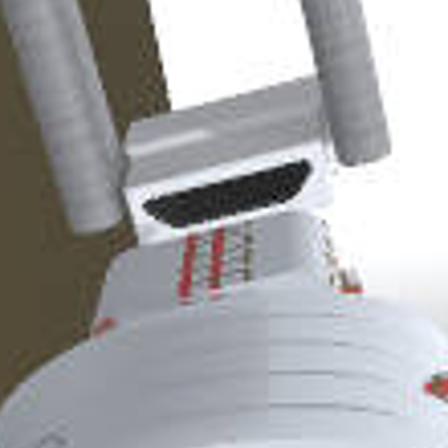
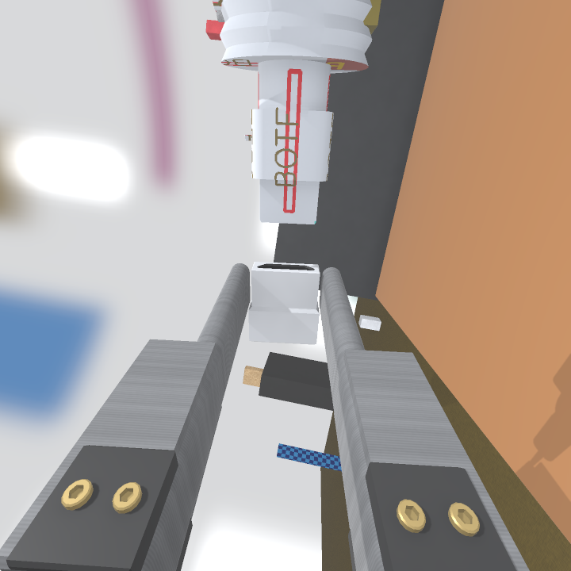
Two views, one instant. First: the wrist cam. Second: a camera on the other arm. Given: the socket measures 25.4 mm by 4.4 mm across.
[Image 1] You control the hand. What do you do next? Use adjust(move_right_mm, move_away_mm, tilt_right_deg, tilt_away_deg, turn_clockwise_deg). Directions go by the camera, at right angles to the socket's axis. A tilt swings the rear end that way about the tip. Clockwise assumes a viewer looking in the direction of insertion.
adjust(-0.1, -0.4, 0, 0, 0)
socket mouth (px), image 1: (229, 197)
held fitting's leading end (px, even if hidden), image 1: (227, 243)
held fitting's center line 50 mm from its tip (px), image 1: (218, 387)
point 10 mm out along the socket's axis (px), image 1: (228, 217)
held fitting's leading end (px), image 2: (287, 222)
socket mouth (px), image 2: (285, 266)
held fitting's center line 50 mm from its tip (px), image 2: (293, 84)
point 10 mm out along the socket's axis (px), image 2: (286, 246)
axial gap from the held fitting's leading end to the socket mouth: 20.8 mm
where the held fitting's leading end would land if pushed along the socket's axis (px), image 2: (286, 266)
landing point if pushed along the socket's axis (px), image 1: (230, 200)
